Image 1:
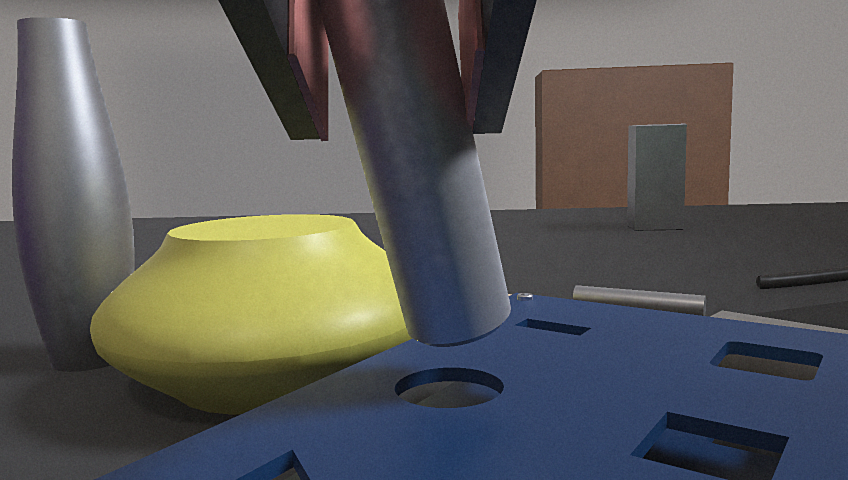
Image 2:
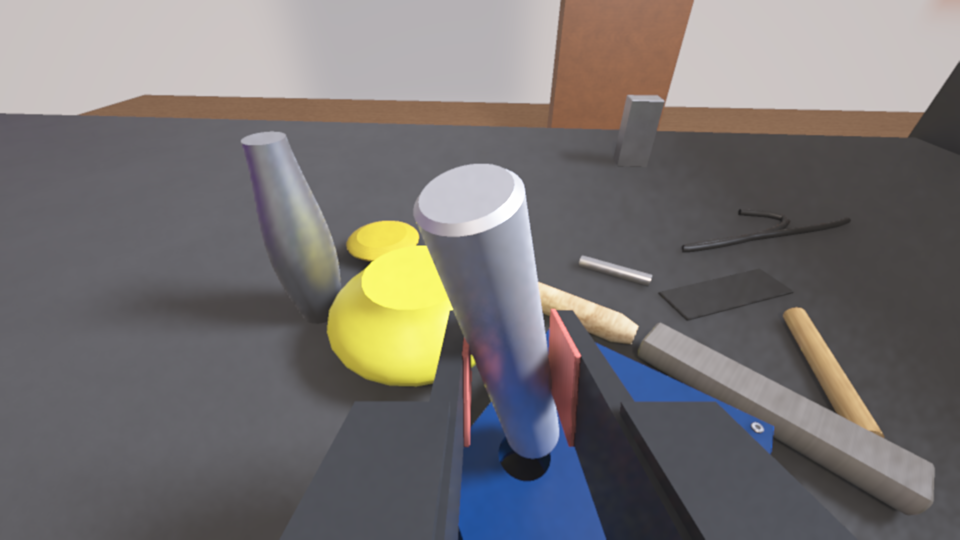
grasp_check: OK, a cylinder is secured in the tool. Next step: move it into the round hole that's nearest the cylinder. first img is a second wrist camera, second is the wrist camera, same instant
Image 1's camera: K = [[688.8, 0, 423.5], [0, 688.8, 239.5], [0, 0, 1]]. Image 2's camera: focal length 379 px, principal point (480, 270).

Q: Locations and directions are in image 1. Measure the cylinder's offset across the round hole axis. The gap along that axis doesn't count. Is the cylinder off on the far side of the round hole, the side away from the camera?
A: Yes
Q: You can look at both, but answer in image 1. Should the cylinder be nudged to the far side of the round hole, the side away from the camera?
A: No
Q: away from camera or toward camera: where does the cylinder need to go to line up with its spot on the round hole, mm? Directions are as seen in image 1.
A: toward camera, 2.9 mm
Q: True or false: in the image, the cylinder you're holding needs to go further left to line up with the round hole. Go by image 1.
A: True
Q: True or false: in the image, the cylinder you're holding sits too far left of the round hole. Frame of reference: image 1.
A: False
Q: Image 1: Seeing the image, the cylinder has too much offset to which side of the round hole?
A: The right
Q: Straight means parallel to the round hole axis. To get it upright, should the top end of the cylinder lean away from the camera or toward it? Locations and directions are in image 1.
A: away
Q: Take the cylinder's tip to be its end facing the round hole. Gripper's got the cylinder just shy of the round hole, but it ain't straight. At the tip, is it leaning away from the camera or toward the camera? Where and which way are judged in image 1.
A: Away
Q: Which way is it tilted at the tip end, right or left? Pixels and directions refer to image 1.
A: right
